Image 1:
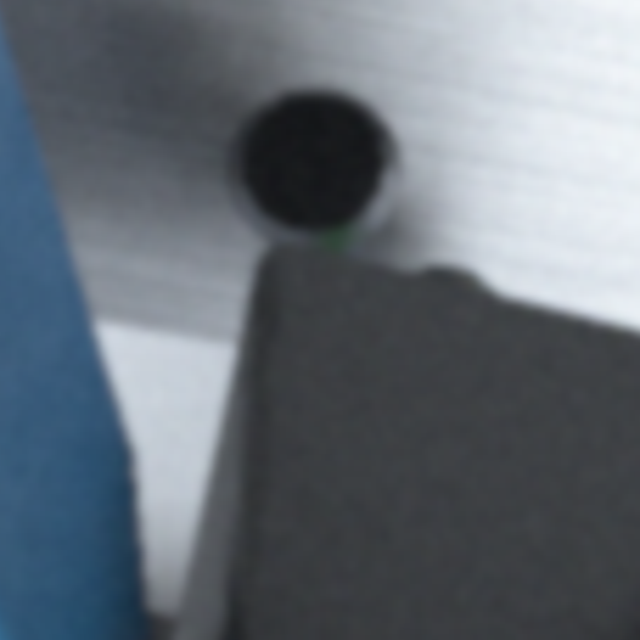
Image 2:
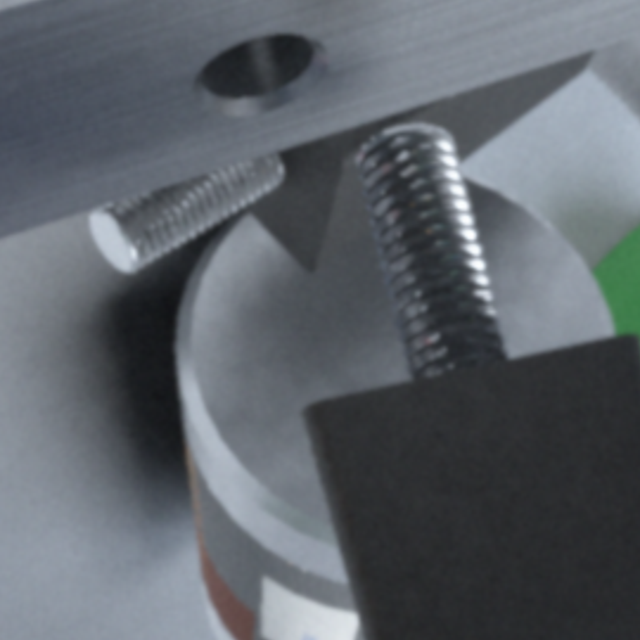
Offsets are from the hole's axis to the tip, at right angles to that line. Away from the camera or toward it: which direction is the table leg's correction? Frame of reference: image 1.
Toward the camera.

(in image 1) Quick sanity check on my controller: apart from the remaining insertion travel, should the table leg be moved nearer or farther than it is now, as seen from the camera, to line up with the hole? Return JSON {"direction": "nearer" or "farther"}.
{"direction": "nearer"}

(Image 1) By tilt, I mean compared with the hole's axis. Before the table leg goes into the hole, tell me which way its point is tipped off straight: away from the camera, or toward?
Away

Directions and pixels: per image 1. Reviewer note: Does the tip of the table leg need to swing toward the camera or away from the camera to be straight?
The tip needs to swing 5° toward the camera.

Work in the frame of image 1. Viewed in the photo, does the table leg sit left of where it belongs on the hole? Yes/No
No

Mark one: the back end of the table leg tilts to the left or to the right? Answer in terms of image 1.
left

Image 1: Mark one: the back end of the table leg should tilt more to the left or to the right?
right
